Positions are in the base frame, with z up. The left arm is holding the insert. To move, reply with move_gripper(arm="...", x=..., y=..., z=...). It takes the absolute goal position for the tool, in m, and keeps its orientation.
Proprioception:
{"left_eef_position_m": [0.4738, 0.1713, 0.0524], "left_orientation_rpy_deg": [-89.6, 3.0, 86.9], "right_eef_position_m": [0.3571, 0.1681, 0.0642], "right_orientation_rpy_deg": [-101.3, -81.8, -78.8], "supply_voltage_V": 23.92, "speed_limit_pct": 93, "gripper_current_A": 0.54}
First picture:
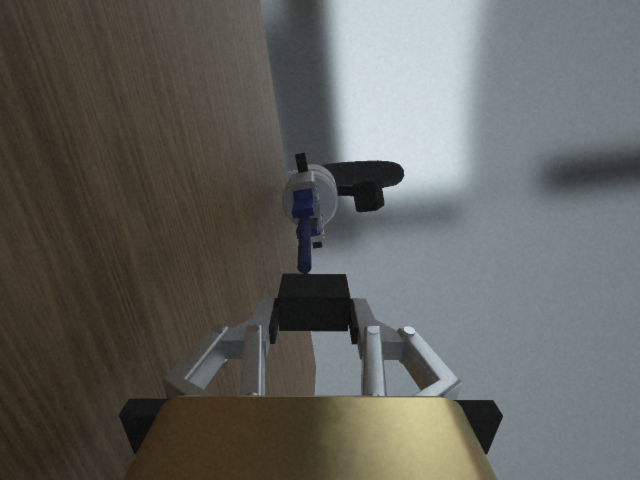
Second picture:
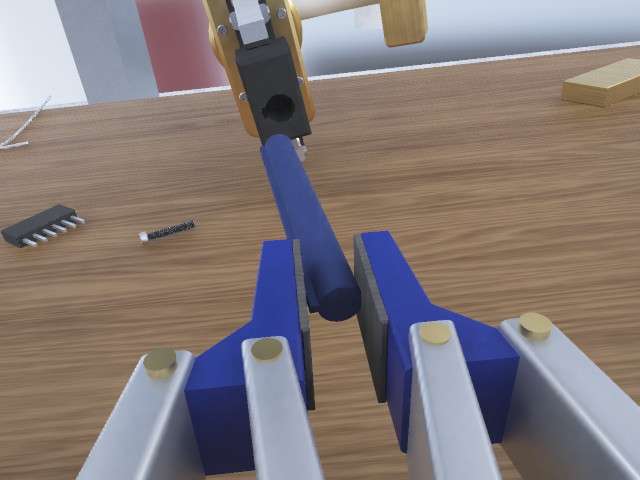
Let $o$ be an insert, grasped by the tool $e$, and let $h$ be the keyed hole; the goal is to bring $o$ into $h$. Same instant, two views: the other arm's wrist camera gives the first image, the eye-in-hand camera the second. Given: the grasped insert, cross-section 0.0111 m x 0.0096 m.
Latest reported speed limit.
93%
